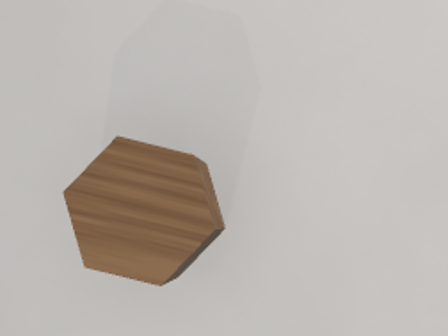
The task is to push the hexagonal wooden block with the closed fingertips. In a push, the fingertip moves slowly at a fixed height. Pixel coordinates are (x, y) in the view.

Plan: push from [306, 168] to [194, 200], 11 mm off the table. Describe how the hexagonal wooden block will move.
It slides along with almost no turn.
